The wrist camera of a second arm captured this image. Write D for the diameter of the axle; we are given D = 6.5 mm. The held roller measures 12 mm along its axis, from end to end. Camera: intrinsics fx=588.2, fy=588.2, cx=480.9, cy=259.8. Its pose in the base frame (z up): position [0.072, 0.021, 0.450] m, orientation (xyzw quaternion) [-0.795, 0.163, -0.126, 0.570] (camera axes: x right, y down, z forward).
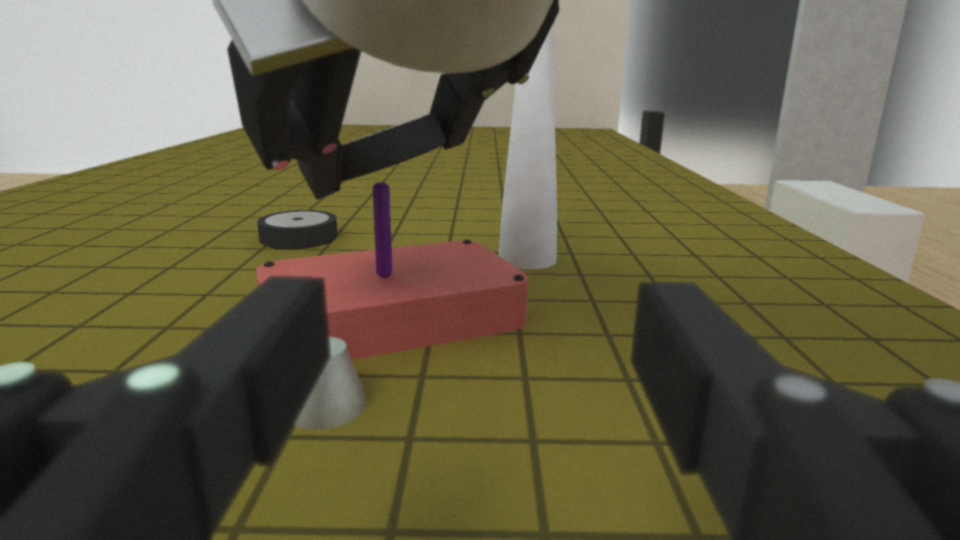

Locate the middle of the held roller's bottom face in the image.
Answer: (390, 162)
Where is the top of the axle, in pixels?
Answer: (380, 182)
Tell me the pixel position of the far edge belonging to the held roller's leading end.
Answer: (391, 158)
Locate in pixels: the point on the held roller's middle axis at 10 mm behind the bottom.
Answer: (381, 137)
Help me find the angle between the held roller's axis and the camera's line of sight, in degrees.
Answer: 86.6 degrees
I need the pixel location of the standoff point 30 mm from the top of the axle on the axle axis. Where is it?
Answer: (377, 101)
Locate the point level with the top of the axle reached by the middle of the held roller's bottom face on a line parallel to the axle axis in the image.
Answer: (391, 181)
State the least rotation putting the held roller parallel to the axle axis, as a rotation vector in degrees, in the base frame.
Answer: [10, 17, 0]
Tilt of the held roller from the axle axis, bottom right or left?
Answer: Right
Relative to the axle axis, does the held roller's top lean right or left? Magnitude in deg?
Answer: Left, 18.7 degrees
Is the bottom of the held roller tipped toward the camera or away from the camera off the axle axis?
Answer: Toward
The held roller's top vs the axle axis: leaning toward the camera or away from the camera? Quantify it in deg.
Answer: Away, 5.7 degrees
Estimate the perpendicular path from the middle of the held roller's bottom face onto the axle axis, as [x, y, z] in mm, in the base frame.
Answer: [-4.3, -0.8, 0.0]
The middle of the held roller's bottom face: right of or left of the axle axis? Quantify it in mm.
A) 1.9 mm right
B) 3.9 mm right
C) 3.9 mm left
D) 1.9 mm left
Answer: B
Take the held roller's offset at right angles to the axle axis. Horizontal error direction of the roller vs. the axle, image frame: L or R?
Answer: R
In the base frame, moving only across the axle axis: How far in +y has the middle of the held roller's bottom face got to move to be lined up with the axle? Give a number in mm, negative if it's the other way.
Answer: -0.8
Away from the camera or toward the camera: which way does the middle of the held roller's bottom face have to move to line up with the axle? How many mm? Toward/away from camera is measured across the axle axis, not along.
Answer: Toward, 1.9 mm
